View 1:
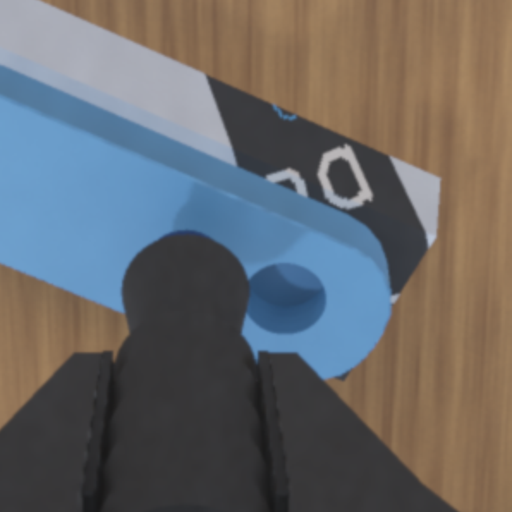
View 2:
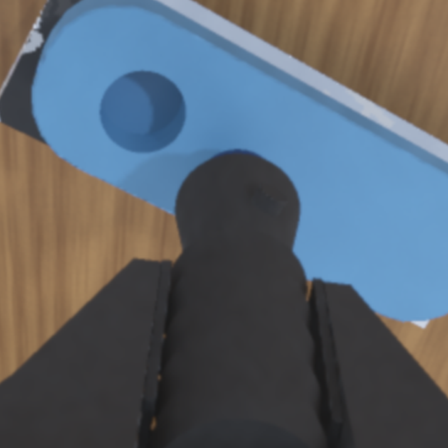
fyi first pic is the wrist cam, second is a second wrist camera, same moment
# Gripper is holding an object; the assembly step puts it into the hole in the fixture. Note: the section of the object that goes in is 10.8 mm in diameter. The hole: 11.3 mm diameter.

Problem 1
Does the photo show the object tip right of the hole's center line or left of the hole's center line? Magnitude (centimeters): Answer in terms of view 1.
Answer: Left, 1.36 cm
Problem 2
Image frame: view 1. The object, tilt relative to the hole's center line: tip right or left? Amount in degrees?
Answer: Left, 6°
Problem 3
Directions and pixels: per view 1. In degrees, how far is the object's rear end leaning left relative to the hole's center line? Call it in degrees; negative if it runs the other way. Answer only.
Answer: -6
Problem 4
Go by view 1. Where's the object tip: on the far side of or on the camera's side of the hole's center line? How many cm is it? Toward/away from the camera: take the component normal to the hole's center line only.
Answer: Camera's side, 0.59 cm
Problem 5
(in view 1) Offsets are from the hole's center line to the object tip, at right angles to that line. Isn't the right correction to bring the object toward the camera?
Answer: No
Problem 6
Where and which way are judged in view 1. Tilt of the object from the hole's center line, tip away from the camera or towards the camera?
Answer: Away
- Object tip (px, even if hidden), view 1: [185, 266]
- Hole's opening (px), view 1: [284, 299]
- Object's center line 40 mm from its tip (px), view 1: [185, 451]
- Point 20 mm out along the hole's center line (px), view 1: [280, 385]
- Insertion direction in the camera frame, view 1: [0.11, -0.51, 0.85]
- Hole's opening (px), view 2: [143, 112]
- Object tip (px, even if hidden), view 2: [237, 185]
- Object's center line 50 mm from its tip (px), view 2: [237, 437]
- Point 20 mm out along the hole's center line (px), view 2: [148, 169]
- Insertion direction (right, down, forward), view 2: [-0.12, -0.42, 0.90]
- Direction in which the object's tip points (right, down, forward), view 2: [0.00, -0.46, 0.89]
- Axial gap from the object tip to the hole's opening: 0.50 cm
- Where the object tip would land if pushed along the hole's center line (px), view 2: [233, 171]
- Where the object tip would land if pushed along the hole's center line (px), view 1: [189, 248]
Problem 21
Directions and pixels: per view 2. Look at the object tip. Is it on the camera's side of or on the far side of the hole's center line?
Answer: Far side
